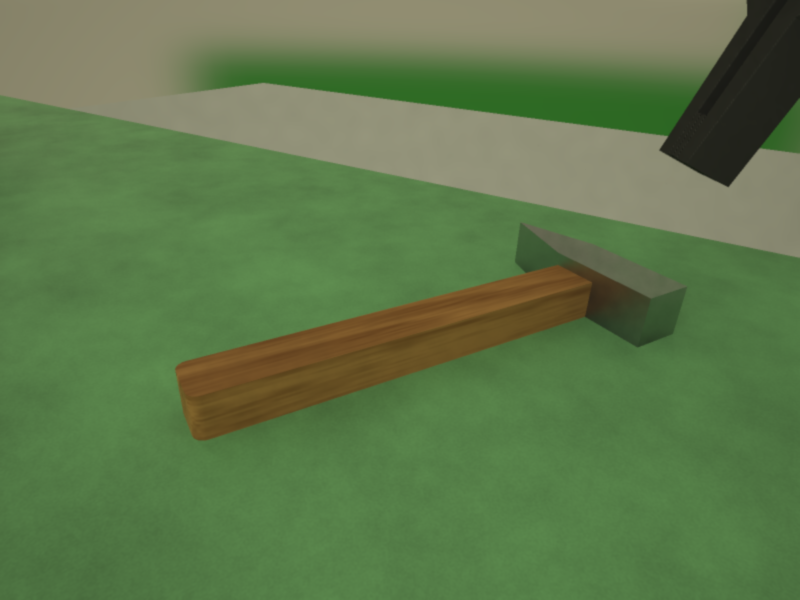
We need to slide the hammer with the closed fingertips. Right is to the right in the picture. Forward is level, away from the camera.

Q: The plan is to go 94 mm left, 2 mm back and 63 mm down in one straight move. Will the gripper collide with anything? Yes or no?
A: Yes
